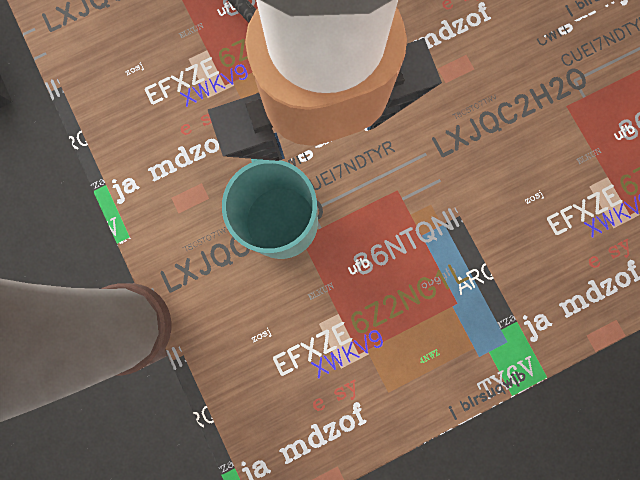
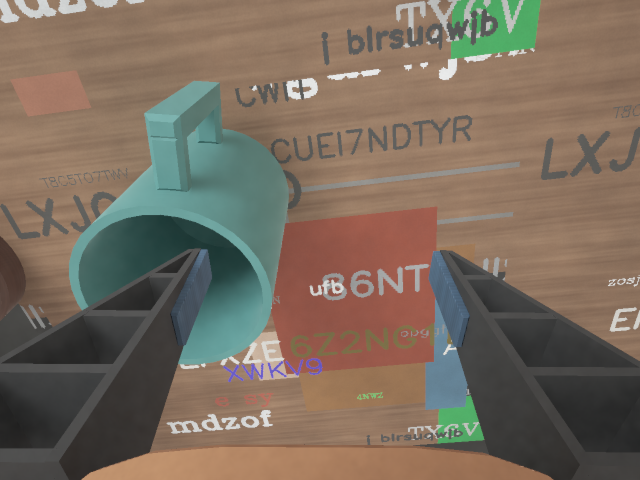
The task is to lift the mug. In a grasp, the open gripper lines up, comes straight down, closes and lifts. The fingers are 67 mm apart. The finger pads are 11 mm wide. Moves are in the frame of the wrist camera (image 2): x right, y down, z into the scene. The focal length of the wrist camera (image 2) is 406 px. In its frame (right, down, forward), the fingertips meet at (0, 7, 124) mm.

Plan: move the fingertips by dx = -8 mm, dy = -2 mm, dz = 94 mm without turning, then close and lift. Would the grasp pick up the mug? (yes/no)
yes

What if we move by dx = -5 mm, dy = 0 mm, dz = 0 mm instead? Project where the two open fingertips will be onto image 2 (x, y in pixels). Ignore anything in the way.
(193, 263) and (413, 264)
